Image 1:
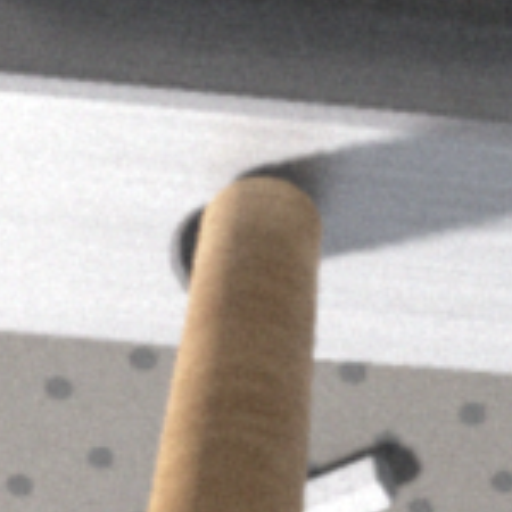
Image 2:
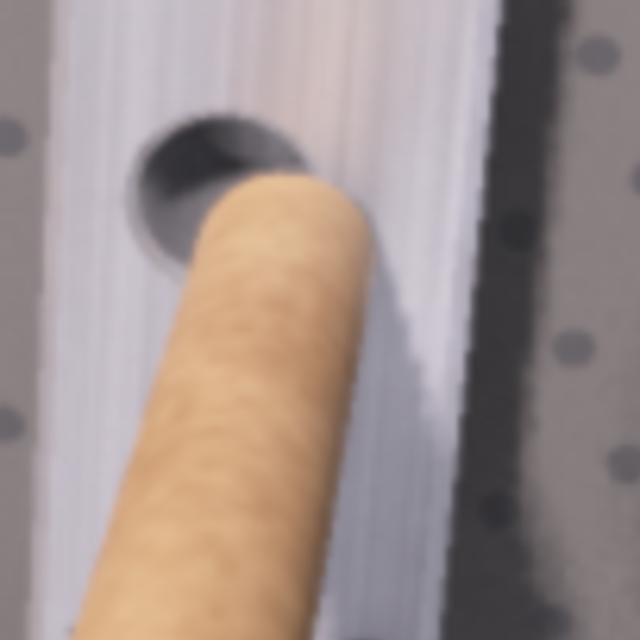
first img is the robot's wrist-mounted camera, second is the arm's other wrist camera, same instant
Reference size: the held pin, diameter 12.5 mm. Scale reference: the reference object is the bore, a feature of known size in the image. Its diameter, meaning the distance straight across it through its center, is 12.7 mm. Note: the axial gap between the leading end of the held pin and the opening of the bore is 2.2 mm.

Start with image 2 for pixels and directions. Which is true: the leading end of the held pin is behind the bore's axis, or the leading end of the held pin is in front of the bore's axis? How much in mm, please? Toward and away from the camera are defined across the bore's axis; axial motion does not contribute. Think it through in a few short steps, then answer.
Image 2: tip at (287, 254), bore at (225, 203)
Image 1: tip at (262, 229), bore at (237, 256)
Let g be the gap along the axis, d the offset away from image 2's camera, and s the offset to the right in image 2
s ≈ 5.2 mm
In image 2 it looks 2.2 mm out along the axis: 0.45 g + 0.89 d - 0.03 s = 2.2
In image 1 it looks 2.1 mm across the axis (right is positive): 0.99 d + 0.12 s = 2.1
Solving: g = 2.3 mm, d = 1.5 mm
Final answer: 1.5 mm behind

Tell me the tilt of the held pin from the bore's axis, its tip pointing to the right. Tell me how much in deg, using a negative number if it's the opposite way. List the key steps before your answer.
Tip at (287, 254)
30 mm back along its center line: (230, 493)
If it were straight, that would be at (230, 493)
The difference has a component of 0.0 px to the right
At about 17.16 px/mm, that's 0.0 / 17.16 = 0.0 mm
Its tail end leans asin(0.0 / 30) = 0° that way
Final answer: 0

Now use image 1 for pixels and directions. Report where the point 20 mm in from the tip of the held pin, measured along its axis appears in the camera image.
(249, 335)

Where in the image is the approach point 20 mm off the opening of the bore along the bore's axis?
(222, 362)

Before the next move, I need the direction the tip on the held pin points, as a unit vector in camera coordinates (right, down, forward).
[-0.03, -0.48, 0.88]

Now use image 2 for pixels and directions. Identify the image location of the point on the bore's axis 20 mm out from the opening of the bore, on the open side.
(182, 344)

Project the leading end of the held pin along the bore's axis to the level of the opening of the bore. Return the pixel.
(290, 240)

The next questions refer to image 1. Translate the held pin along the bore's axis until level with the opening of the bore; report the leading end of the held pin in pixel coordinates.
(263, 219)
